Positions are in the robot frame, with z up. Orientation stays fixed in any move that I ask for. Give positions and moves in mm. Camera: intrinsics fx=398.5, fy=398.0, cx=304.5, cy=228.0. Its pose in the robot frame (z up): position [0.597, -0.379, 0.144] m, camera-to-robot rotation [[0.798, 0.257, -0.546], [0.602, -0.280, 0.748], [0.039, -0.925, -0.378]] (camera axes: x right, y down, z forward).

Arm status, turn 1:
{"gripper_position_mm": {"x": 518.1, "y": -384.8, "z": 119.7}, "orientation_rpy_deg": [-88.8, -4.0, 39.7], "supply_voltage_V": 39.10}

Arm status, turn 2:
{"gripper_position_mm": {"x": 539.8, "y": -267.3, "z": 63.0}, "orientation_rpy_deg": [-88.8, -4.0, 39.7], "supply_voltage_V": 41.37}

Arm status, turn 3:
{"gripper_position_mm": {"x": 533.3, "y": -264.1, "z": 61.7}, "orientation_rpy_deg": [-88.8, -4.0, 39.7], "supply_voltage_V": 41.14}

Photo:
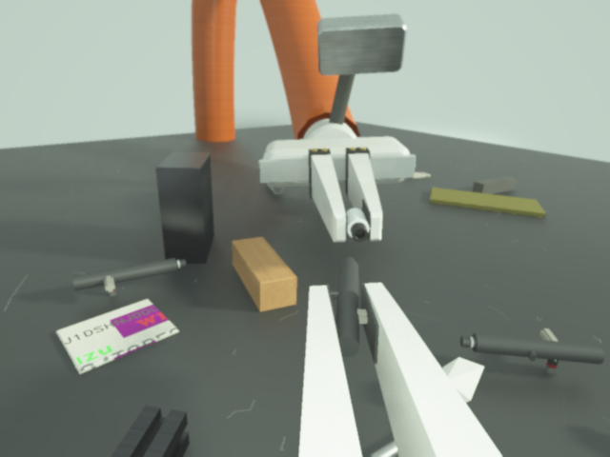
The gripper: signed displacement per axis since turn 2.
{"x": -6.5, "y": 3.2, "z": -1.3}
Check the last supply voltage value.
41.14 V
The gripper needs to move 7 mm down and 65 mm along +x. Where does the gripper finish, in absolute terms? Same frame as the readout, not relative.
{"x": 598.3, "y": -264.1, "z": 54.7}
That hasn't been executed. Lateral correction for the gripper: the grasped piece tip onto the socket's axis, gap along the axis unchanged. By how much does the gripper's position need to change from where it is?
{"x": 7.2, "y": 5.6, "z": 0.9}
